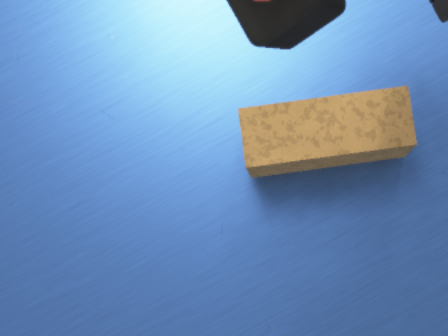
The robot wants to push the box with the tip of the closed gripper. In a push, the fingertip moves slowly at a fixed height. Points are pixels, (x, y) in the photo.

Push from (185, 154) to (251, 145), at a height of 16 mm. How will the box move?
It slides along with almost no turn.
